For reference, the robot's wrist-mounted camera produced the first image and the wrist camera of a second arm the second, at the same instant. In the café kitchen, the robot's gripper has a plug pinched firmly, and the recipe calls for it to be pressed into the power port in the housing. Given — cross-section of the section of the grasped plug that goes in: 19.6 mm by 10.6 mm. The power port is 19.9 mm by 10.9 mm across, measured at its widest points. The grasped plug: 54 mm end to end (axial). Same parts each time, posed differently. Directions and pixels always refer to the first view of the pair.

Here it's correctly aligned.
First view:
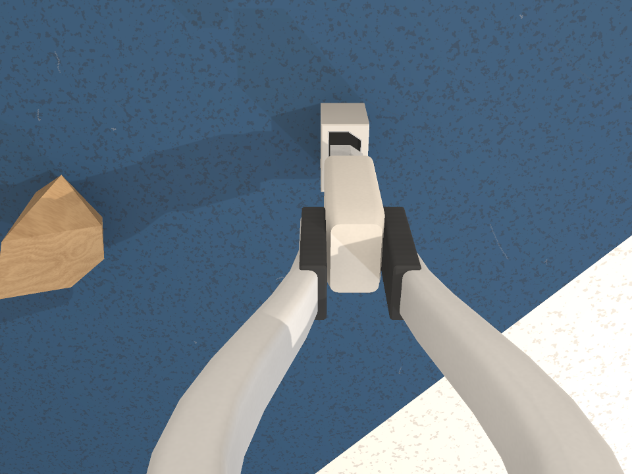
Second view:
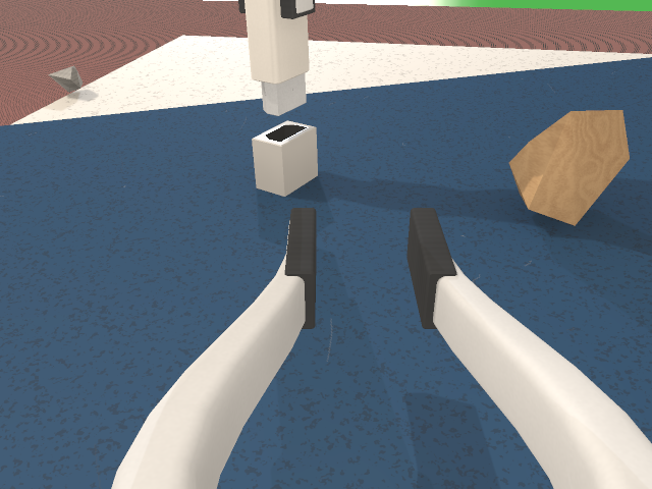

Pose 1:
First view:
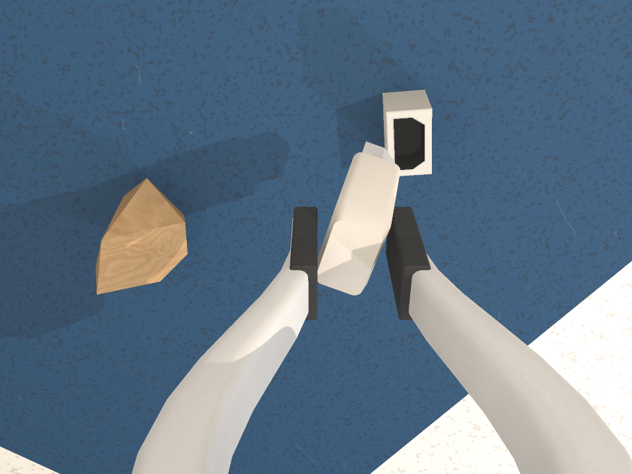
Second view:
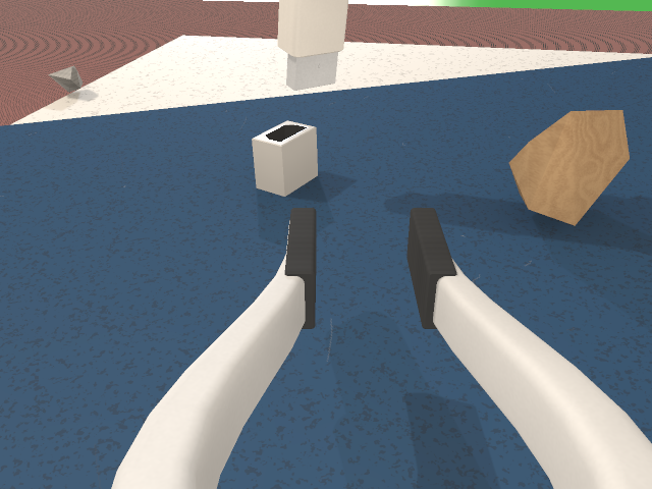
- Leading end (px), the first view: (371, 172)
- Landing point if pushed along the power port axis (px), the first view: (369, 145)

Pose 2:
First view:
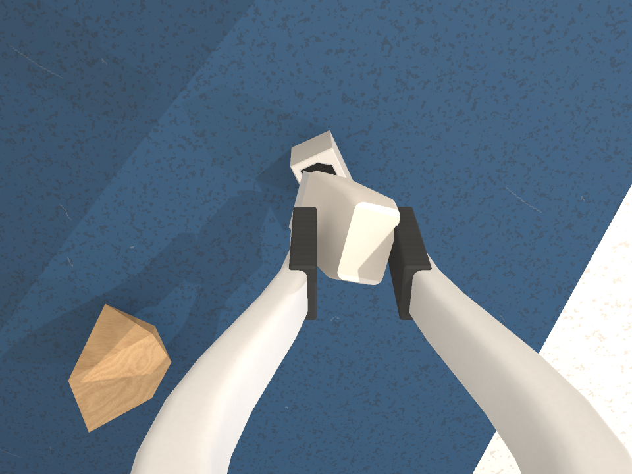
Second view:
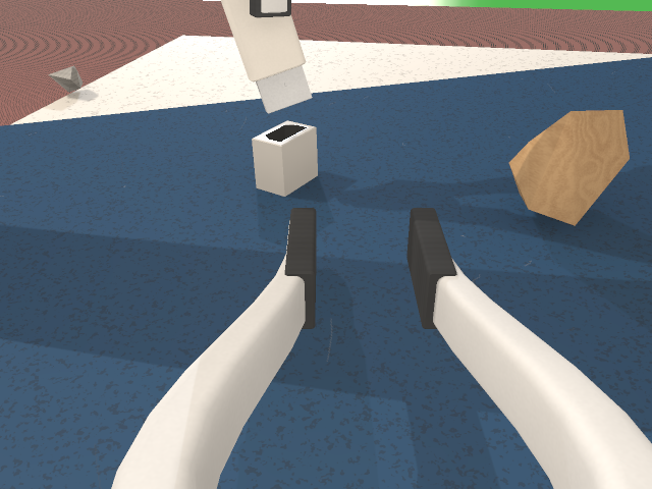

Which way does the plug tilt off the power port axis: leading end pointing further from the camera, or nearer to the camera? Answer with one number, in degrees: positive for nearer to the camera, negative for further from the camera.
-9.0
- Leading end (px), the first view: (310, 202)
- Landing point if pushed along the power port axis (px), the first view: (310, 187)

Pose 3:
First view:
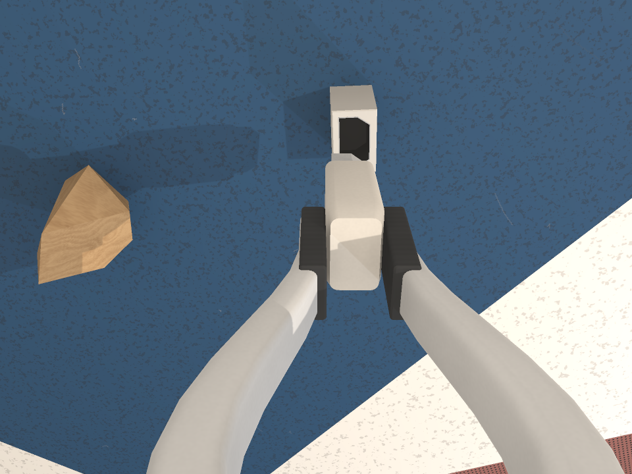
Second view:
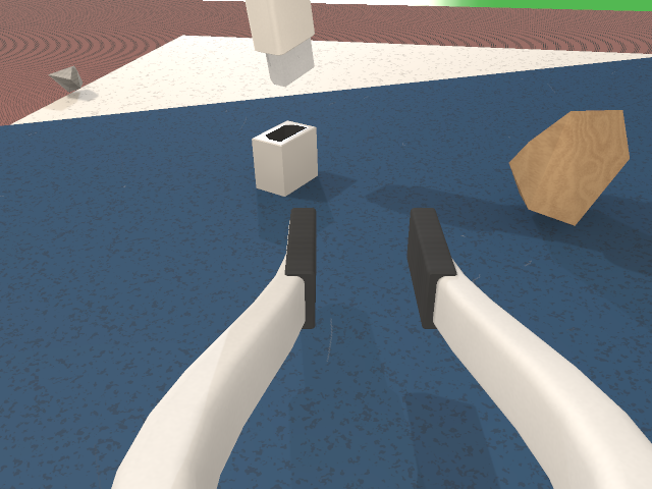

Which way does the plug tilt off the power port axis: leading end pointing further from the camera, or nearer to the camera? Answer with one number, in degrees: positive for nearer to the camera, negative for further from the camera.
-10.0
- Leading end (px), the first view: (347, 181)
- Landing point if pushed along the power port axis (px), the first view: (343, 146)

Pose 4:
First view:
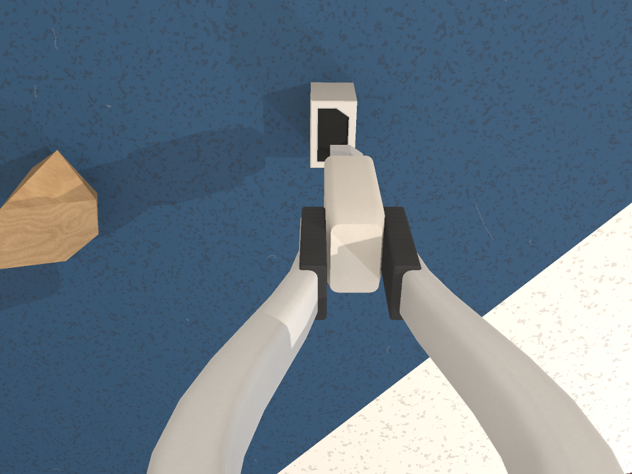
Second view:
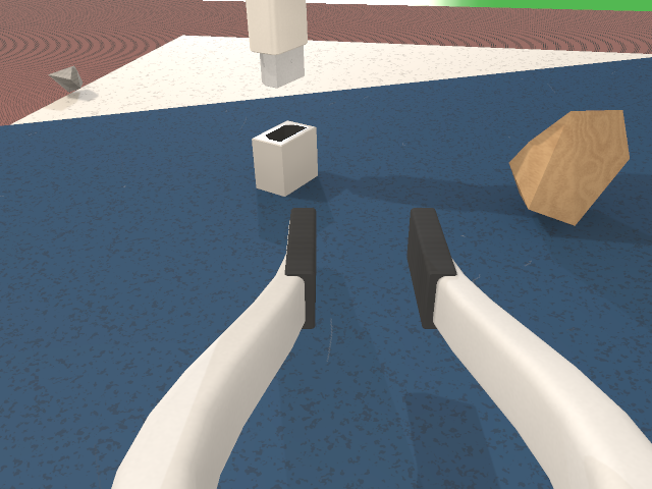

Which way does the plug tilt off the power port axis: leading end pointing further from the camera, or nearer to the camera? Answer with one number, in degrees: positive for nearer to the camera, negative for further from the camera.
0.0
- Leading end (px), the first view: (345, 172)
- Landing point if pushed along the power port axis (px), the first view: (343, 149)

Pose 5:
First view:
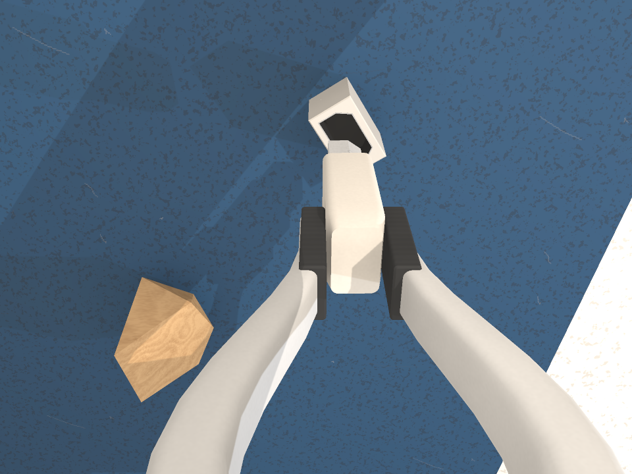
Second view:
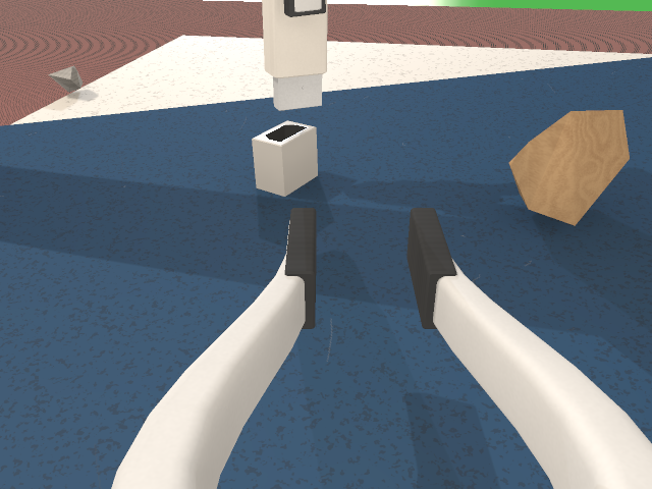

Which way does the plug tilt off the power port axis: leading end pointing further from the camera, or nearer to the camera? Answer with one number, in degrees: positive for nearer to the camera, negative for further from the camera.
2.8
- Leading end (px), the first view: (343, 167)
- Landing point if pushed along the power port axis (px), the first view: (342, 153)
